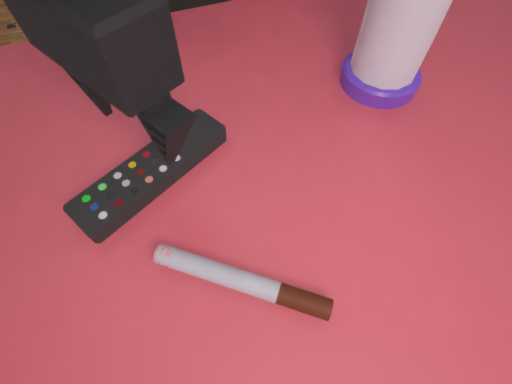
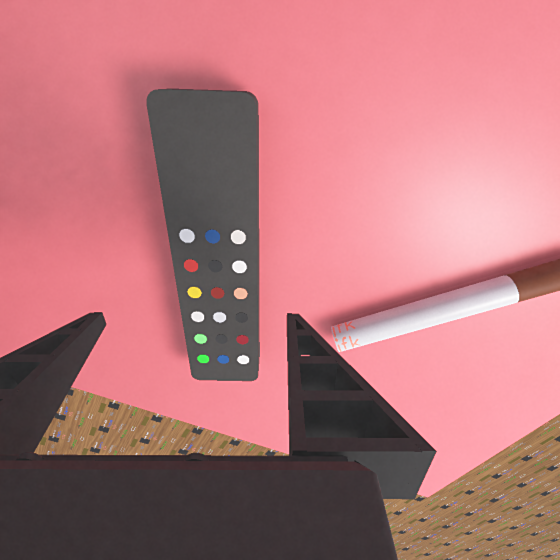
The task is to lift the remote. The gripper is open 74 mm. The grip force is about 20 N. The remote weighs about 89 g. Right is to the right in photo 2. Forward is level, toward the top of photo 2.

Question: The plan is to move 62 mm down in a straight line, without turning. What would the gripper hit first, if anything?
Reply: The table
